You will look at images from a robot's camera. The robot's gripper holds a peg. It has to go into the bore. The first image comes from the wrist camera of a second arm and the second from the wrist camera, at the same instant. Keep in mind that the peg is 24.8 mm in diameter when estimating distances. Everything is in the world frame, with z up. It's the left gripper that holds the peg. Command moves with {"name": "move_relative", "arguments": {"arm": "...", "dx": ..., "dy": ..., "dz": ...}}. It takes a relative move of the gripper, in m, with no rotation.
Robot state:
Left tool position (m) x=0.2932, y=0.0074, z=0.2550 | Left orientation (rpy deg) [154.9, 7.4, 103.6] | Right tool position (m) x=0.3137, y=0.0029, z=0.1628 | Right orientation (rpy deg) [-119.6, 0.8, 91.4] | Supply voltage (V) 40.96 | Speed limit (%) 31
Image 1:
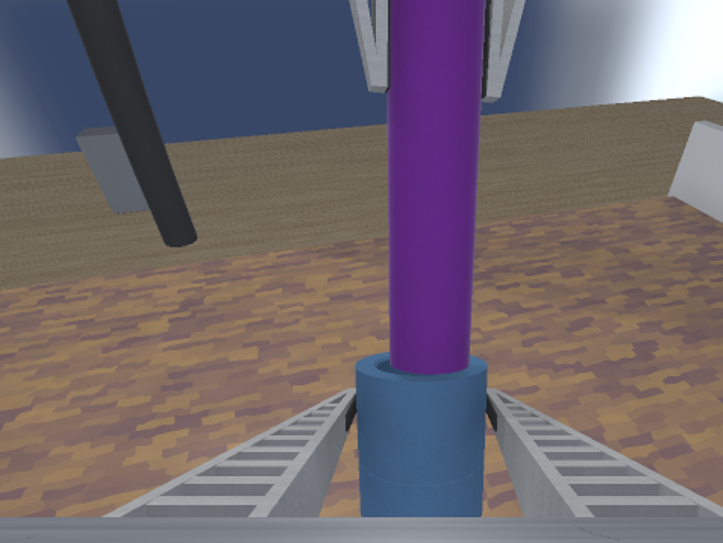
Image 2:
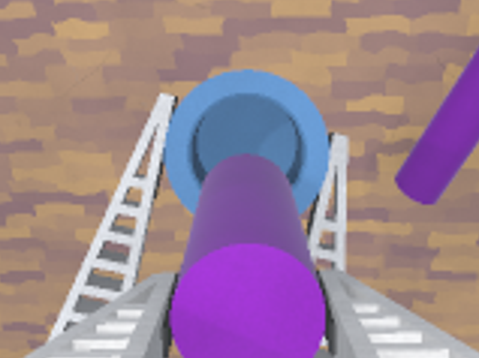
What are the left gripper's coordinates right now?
x=0.2932, y=0.0074, z=0.2550
